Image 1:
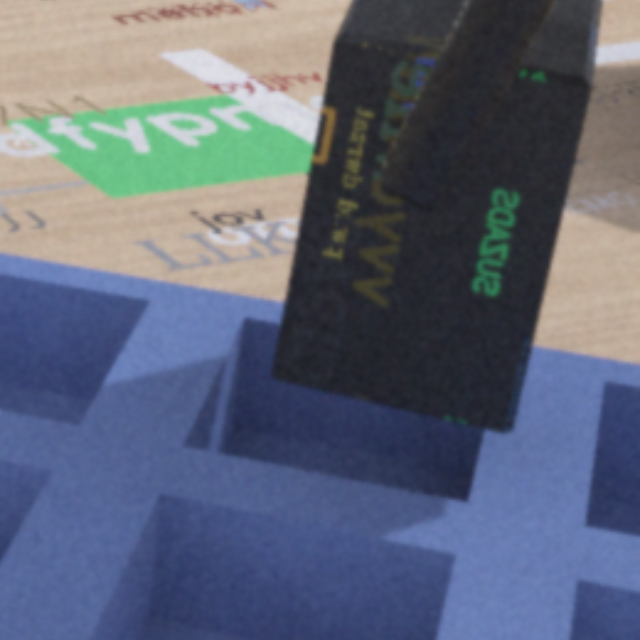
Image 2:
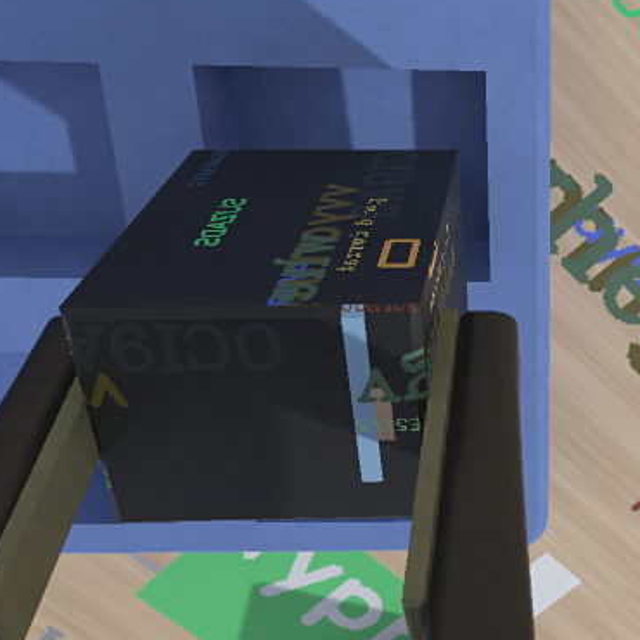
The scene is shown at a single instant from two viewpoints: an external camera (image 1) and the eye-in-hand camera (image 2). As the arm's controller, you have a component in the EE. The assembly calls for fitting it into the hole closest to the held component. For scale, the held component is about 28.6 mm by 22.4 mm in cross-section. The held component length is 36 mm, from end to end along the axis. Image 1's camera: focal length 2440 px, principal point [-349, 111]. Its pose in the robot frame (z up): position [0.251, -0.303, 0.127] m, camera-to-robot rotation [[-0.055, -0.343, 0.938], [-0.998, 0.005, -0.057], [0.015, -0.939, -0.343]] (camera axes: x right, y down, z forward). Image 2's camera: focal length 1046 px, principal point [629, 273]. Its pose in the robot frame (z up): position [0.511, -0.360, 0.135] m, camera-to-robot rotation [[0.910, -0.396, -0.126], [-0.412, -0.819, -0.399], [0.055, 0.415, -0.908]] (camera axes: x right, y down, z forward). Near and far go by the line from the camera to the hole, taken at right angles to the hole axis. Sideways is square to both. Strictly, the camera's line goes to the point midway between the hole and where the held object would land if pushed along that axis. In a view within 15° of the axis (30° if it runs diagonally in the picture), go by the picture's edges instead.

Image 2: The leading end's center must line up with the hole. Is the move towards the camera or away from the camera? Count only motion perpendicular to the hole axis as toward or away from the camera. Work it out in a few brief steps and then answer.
Image 2: leading end at [339, 238], hole at [349, 179]
Image 1: leading end at [404, 350], hole at [347, 402]
Let g be the gap along the axis, d the offset away from image 2's camera, and s the offset to the right in image 2
s ≈ 2.2 mm
In image 2 it looks 6.5 mm out along the axis: 0.38 g + 0.92 d - 0.02 s = 6.5
In image 1 it looks 6.0 mm out along the axis: 0.9 g - 0.25 d + 0.35 s = 6.0
Solving: g = 7.0 mm, d = 4.2 mm
Answer: Towards
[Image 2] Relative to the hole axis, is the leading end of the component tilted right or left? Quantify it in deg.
Left, 2 degrees
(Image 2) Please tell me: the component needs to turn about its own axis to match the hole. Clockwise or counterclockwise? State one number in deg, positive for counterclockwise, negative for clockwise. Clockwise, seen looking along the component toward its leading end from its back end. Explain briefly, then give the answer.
Across its leading end, its midline runs from [219, 239] to [457, 237]
Matched to the hole, that would run from [219, 237] to [457, 239]
So it's rolled about 1° counterclockwise
Answer: -1
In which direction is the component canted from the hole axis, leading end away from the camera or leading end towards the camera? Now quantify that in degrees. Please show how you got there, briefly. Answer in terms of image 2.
If it were straight, the component would be seen about 25° from end-on
It's seen about 29° from end-on
Its back end leans 29 - 25 = 4° away from the camera, so its leading end points towards the camera
Answer: Towards, 4 degrees
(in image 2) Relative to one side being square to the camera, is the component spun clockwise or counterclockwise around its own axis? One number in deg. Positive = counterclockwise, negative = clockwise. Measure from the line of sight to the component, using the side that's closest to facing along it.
26
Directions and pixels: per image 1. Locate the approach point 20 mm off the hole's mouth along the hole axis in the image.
[370, 220]
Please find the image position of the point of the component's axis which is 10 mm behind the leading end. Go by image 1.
[423, 259]
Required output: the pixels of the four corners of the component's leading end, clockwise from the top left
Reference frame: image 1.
[317, 276], [521, 321], [503, 433], [278, 381]
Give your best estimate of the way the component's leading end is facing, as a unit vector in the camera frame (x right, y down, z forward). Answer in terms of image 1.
[-0.07, 0.93, 0.37]
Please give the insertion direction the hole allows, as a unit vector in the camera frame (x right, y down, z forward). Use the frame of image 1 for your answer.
[-0.02, 0.94, 0.34]
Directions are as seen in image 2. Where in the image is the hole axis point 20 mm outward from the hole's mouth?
[312, 244]
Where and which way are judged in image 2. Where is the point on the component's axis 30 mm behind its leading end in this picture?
[275, 385]
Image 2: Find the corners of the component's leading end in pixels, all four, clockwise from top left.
[203, 154], [452, 153], [462, 315], [234, 317]
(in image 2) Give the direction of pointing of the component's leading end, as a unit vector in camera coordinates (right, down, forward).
[-0.05, -0.47, 0.88]
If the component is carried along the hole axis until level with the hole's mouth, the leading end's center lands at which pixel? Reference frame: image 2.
[350, 216]
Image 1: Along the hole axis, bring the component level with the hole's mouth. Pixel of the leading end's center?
[396, 412]
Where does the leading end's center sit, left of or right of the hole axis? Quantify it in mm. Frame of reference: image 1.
Right, 4.7 mm
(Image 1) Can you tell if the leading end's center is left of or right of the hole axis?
Right
